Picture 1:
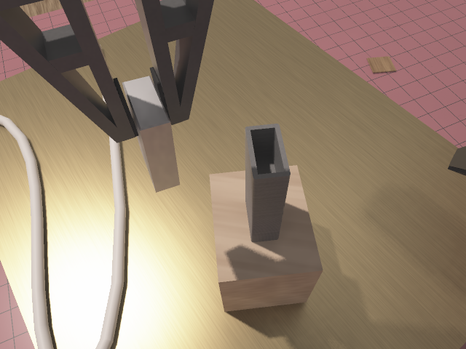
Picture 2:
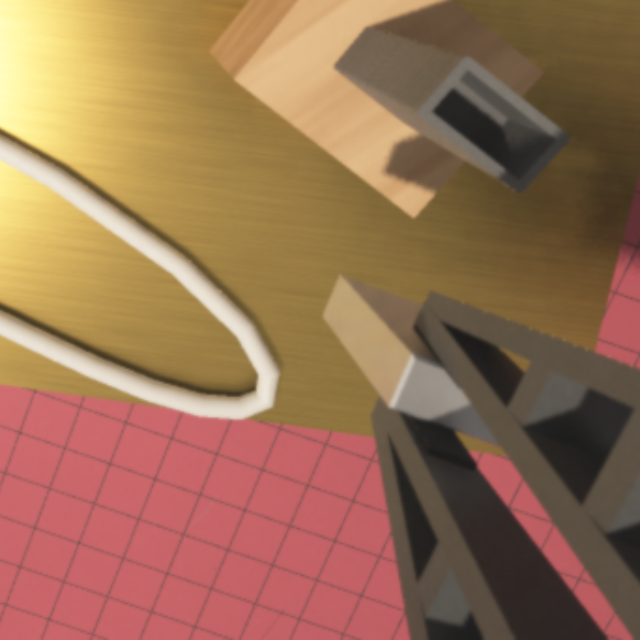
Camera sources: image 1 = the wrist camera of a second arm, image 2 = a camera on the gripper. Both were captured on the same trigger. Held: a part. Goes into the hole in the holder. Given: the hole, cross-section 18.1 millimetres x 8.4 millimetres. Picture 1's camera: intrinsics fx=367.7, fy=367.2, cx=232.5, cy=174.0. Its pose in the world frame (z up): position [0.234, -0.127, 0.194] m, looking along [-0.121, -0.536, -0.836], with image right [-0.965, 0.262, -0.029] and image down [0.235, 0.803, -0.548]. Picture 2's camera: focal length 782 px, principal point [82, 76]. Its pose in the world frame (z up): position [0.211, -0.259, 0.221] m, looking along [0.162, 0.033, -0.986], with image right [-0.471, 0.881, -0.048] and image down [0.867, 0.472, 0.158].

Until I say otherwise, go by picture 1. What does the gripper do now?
Swing the part's rear end 4.0° left, pivoting on its tip. Roll it 17.0° clockwise, as seen from its rear end. Shift the part 34.1 mm right and 4.2 mm away from the camera. Then push it straight in.

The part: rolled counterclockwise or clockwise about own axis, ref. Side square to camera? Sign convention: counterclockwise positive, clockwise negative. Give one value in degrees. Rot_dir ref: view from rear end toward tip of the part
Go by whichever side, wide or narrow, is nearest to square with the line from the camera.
6.8
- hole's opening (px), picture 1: [266, 149]
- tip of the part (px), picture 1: [159, 167]
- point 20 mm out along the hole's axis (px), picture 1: [270, 106]
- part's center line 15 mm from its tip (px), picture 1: [152, 135]
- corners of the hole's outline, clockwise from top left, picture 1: [250, 130], [274, 127], [284, 171], [257, 174]
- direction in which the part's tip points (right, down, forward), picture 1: [-0.04, 0.55, 0.83]
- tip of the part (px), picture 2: [379, 312]
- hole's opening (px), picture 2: [493, 125]
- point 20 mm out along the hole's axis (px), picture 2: [565, 159]
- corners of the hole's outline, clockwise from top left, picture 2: [467, 69], [556, 139], [519, 180], [431, 111]
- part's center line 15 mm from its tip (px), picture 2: [419, 355]
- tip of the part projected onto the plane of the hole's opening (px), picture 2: [373, 303]
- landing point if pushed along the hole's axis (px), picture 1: [161, 173]

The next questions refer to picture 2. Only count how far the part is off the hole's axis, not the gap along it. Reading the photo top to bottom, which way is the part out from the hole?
Toward the bottom

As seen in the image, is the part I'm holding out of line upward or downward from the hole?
downward
